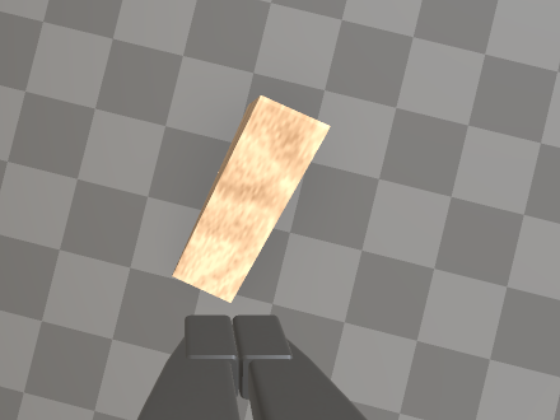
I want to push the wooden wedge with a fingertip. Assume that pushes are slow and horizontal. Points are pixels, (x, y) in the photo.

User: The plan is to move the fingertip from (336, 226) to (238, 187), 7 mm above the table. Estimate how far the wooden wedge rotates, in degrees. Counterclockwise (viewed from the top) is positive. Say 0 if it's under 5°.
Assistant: -42
